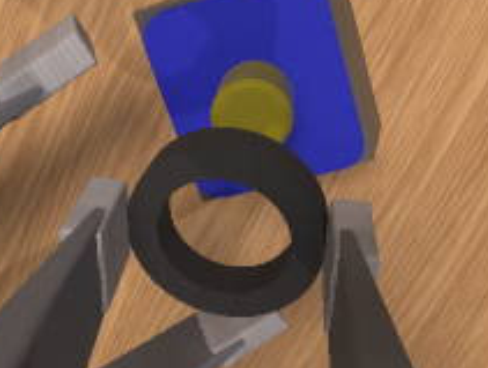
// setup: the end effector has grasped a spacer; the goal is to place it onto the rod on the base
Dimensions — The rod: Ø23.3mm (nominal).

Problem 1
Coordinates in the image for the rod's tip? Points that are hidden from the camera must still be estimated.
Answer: [251, 120]

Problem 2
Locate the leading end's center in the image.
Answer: [232, 214]

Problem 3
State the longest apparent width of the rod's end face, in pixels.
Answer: 69 px

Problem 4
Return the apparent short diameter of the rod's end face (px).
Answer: 63 px

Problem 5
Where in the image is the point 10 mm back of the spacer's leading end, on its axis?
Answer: [223, 237]

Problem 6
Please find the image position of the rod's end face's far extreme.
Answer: [244, 150]

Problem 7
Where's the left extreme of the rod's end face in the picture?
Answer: [217, 113]

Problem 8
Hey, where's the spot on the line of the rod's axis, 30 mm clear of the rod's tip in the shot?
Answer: [241, 169]

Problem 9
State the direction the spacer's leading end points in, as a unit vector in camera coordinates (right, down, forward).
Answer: [0.07, -0.47, 0.88]

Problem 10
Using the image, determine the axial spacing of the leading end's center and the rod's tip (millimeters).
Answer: 35.3 mm

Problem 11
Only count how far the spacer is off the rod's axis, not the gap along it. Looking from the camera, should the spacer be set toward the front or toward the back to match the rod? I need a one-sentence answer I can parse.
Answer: It should be set toward the front.

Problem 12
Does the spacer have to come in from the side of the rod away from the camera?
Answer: Yes

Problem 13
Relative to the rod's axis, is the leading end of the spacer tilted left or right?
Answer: right

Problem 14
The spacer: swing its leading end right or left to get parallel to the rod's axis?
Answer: left
